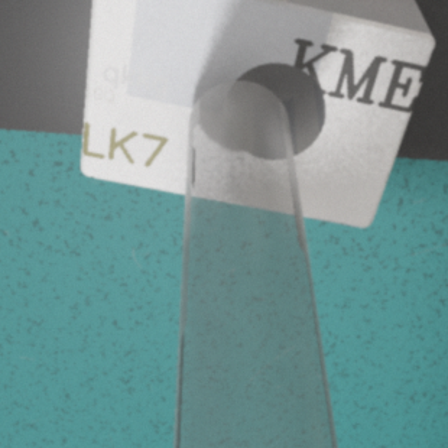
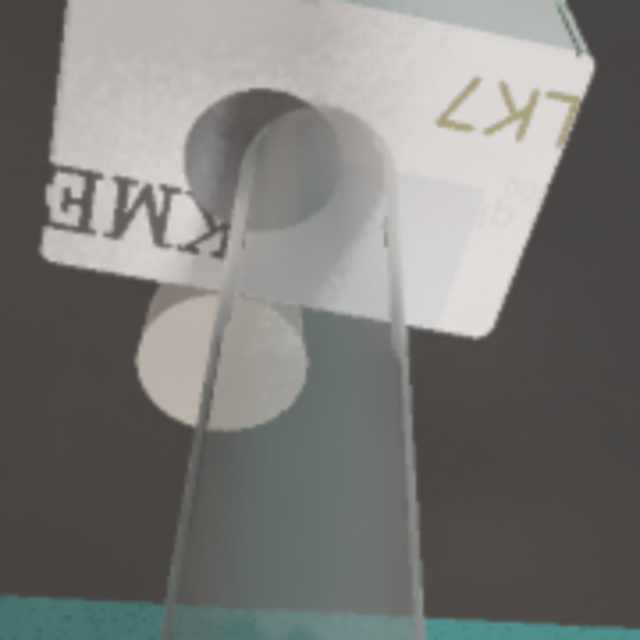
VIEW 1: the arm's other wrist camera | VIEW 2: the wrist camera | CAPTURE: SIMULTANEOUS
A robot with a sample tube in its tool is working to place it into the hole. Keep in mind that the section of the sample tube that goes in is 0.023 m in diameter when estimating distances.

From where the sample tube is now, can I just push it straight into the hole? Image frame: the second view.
Not yet. Swing the sample tube's rear end 2.7° right and 3.3° away from the camera, pivoting on its leading end. Move the sample tube 8.4 mm left. Then guide it straight in.
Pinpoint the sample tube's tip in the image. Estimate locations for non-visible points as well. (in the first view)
[238, 126]
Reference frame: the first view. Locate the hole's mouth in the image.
[275, 113]
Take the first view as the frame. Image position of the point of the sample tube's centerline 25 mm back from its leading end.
[241, 185]
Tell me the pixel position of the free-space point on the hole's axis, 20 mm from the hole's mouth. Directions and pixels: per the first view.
[276, 152]
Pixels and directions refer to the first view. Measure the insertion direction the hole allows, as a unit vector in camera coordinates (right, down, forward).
[0.00, -0.63, 0.77]
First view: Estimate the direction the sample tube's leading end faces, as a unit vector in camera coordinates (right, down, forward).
[-0.05, -0.68, 0.73]
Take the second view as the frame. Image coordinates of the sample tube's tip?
[318, 178]
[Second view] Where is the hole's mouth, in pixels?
[262, 162]
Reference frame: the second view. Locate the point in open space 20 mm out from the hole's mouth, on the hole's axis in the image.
[260, 230]
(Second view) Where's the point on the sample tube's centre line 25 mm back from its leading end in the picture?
[313, 260]
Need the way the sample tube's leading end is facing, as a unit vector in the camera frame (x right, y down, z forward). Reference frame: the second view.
[0.05, -0.59, 0.81]
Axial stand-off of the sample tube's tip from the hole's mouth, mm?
5.9 mm
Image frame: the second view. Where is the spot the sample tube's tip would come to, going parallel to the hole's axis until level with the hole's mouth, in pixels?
[317, 159]
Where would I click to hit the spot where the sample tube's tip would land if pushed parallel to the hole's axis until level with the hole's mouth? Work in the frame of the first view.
[239, 115]
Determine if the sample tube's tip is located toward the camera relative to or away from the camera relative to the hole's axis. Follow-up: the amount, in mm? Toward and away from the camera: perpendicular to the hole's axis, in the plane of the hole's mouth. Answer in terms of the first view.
Away, 0.7 mm
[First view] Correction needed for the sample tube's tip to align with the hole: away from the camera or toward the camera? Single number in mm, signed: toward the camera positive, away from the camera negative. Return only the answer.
0.7
